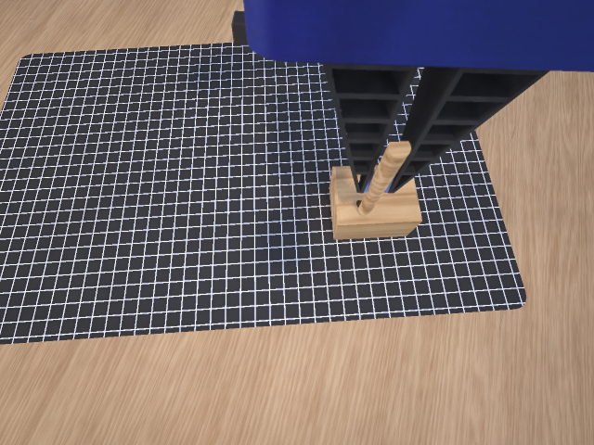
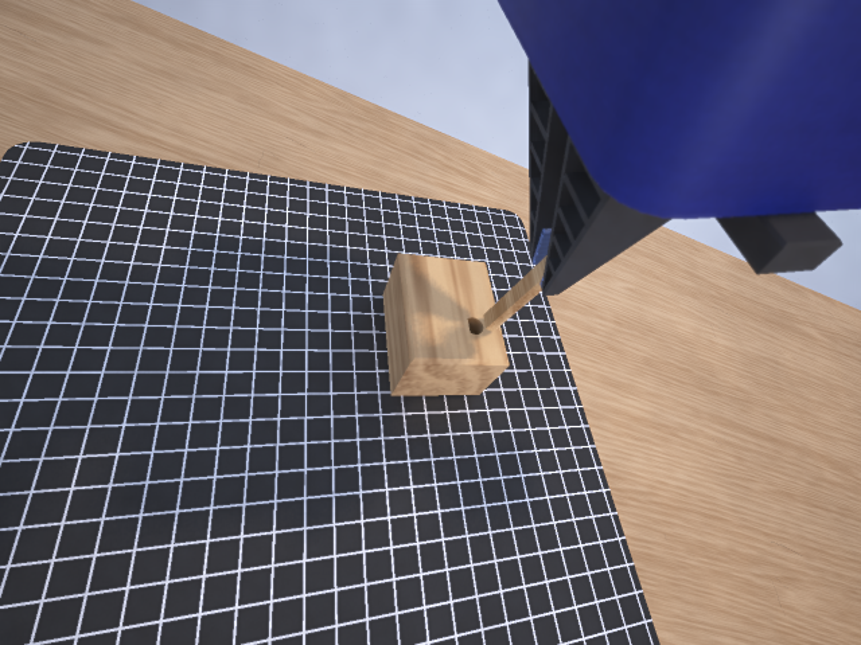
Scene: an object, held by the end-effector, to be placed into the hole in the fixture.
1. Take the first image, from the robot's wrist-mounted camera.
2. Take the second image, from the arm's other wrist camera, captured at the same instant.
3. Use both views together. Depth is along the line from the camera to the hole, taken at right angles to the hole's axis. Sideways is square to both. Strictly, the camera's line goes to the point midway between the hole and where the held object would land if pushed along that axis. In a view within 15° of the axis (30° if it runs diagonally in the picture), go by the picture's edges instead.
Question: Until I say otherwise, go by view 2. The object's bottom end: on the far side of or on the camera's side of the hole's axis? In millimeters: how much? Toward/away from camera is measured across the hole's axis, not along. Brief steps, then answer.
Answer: View 2: tip at (489, 322), hole at (474, 325)
View 1: tip at (364, 209), hole at (362, 203)
Let g be the gap along the axis, d the offset away from view 2's camera, and s the offset to the right in view 2
s ≈ 4.2 mm
In view 2 it looks 5.0 mm out along the axis: 0.63 g + 0.78 d - 0.01 s = 5.0
In view 1 it looks 2.7 mm across the axis (right is positive): 0.97 d - 0.24 s = 2.7
Solving: g = 3.3 mm, d = 3.8 mm
=> 3.8 mm to the far side
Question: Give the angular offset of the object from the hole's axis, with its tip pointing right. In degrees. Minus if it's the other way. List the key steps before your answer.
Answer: Tip at (489, 322)
30 mm back along its center line: (531, 284)
If it were straight, that would be at (522, 280)
The difference has a component of 9.6 px right
At about 2.73 px/mm, that's 9.6 / 2.73 = 3.5 mm
Its top leans asin(3.5 / 30) = 7° that way, so its tip points left
=> -7
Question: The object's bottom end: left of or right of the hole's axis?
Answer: Right
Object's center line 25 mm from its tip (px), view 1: (371, 197)
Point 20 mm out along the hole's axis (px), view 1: (368, 190)
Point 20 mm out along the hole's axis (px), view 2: (493, 299)
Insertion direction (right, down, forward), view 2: [-0.32, 0.51, 0.80]
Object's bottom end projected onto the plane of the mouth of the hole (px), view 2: (486, 326)
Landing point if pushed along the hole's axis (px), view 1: (363, 211)
